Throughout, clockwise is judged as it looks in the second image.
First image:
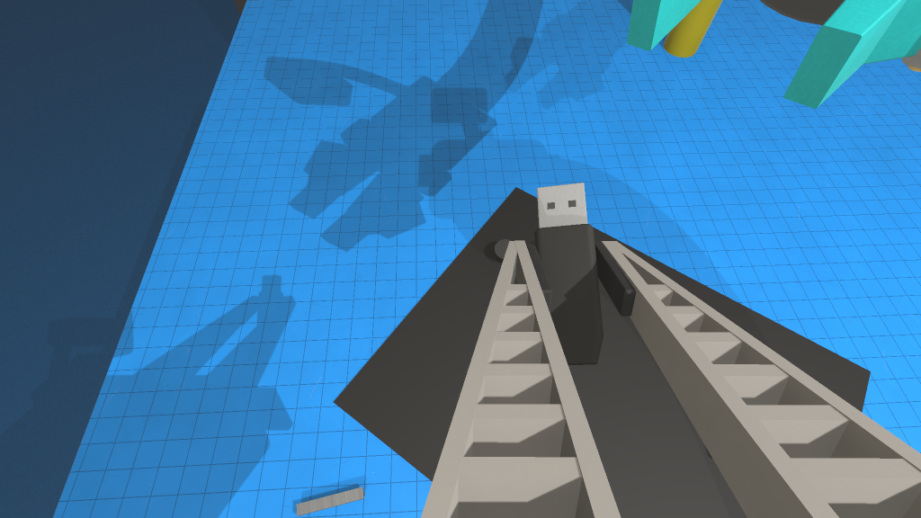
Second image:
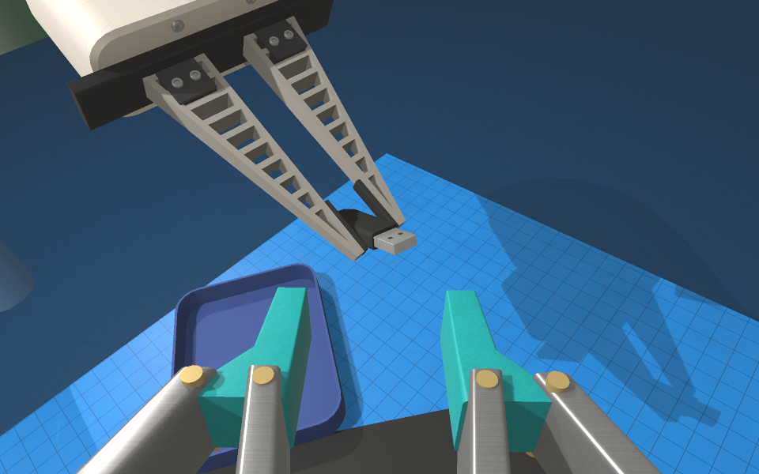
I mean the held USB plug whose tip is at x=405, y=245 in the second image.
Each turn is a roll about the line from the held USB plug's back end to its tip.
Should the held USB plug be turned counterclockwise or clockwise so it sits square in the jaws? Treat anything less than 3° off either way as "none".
counterclockwise
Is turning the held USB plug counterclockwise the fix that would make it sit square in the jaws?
yes
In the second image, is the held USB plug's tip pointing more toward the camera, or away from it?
toward
